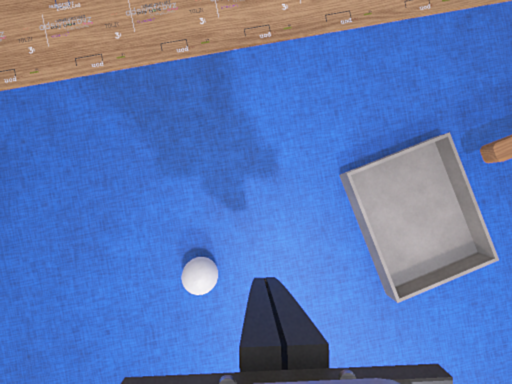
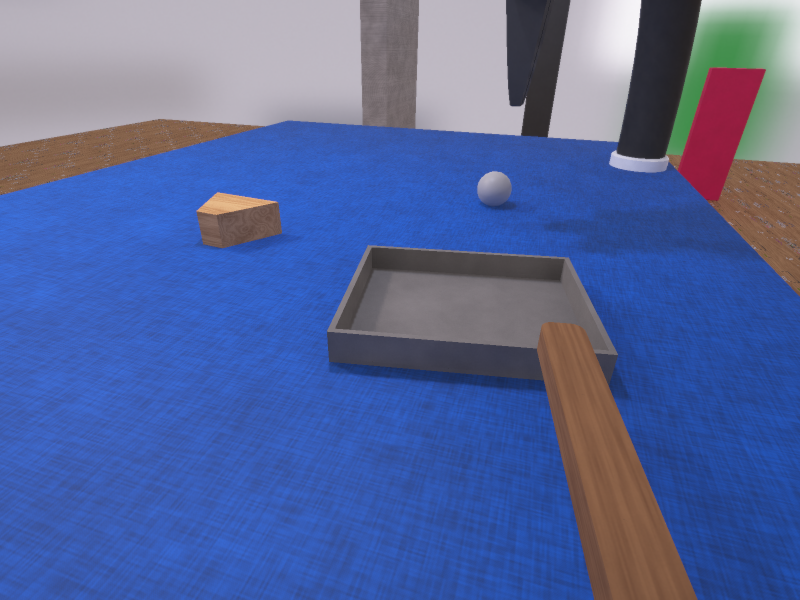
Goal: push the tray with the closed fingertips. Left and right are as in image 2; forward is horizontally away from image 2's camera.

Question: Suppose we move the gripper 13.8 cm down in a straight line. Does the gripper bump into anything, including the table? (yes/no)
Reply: yes
